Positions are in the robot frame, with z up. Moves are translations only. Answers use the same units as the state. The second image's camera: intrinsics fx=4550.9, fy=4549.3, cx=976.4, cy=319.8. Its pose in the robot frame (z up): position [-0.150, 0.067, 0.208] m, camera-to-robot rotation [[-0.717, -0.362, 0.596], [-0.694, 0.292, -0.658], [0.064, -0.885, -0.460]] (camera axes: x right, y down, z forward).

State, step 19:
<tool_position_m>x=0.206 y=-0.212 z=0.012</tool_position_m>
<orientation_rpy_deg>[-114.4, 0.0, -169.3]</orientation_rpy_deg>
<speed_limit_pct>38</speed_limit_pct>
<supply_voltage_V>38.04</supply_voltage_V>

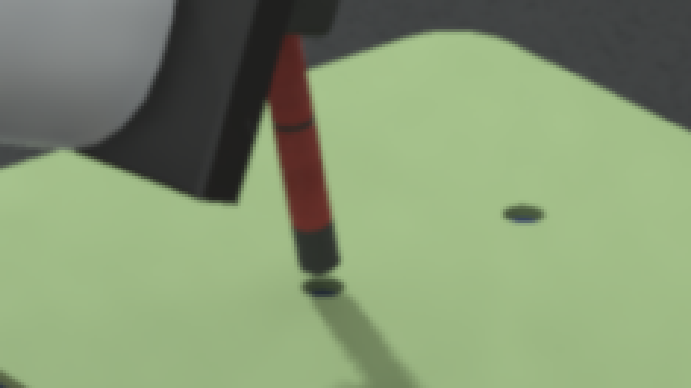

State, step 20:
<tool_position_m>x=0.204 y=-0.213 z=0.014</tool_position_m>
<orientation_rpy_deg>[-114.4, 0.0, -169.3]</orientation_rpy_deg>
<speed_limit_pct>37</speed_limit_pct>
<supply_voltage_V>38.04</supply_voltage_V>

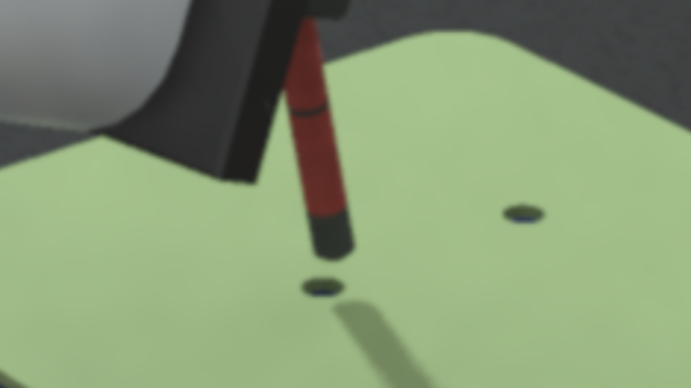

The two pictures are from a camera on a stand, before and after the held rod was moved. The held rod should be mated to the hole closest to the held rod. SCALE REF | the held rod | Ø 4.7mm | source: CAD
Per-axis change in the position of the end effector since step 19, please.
x=-0.002 y=-0.001 z=0.002

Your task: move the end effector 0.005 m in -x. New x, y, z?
x=0.199 y=-0.213 z=0.014

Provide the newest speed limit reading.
37%
